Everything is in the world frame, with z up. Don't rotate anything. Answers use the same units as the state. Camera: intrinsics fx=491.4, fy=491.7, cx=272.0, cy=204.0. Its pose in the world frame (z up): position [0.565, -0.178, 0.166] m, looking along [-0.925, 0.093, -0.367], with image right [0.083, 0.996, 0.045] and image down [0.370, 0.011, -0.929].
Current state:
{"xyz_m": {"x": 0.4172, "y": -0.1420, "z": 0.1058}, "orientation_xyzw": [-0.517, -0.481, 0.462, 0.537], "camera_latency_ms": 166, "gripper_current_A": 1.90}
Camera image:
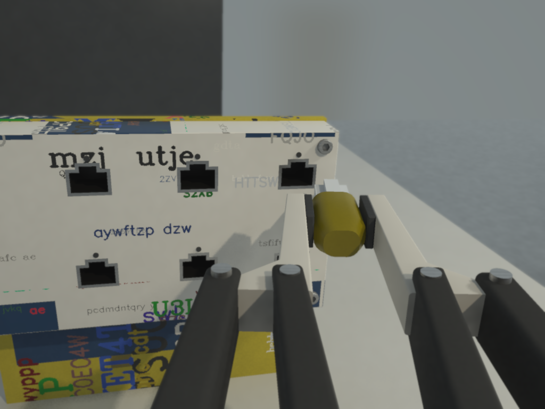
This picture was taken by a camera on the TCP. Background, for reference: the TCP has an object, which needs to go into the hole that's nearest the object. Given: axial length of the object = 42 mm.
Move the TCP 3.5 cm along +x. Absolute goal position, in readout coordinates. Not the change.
{"x": 0.4522, "y": -0.1420, "z": 0.1058}
